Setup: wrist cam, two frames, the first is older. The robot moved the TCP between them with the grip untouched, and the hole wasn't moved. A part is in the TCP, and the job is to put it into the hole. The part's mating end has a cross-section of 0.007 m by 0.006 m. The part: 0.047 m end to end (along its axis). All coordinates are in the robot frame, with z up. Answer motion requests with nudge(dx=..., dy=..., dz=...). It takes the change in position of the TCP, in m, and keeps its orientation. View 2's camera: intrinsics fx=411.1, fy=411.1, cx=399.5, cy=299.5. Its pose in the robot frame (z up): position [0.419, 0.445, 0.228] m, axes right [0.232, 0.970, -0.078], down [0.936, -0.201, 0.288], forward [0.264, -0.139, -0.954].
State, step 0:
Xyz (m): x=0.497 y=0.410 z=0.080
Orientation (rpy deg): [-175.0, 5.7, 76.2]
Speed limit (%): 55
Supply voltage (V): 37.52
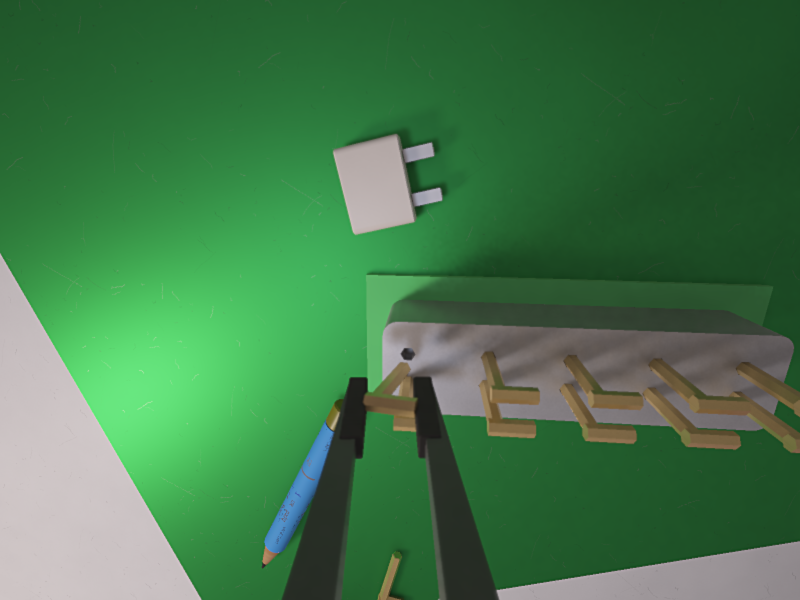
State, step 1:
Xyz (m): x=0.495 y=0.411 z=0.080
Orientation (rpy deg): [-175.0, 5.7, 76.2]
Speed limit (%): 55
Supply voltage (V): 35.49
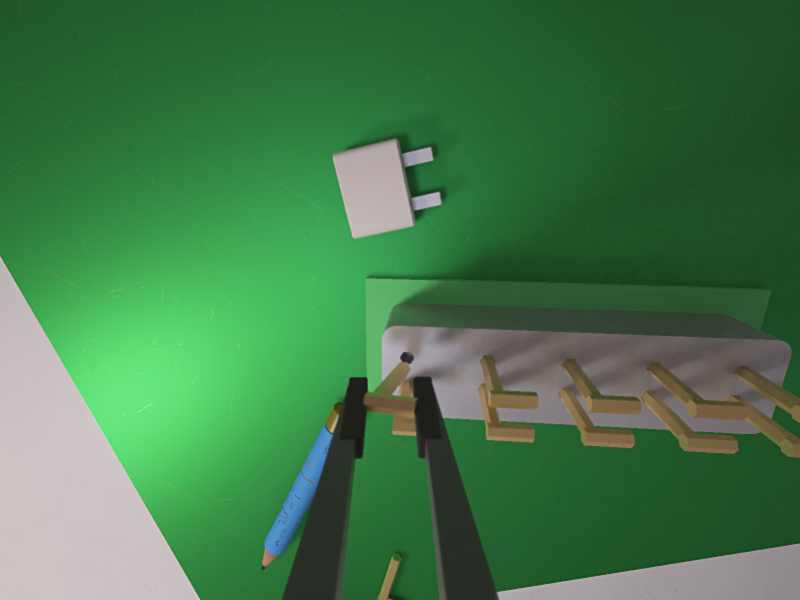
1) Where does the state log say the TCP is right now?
x=0.495 y=0.411 z=0.080
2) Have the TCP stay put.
nudge(dx=0.000, dy=0.000, dz=0.000)
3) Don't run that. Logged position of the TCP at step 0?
x=0.497 y=0.410 z=0.080
